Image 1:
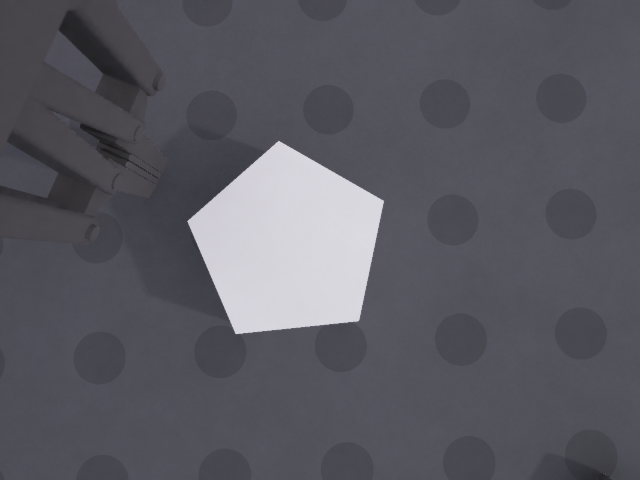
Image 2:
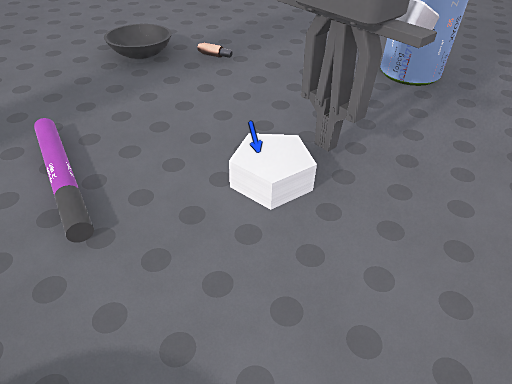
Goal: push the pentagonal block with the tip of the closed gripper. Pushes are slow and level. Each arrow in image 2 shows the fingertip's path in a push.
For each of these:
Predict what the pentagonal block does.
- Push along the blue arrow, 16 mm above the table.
It slides, and turns counterclockwise by about 10° (seen from above).
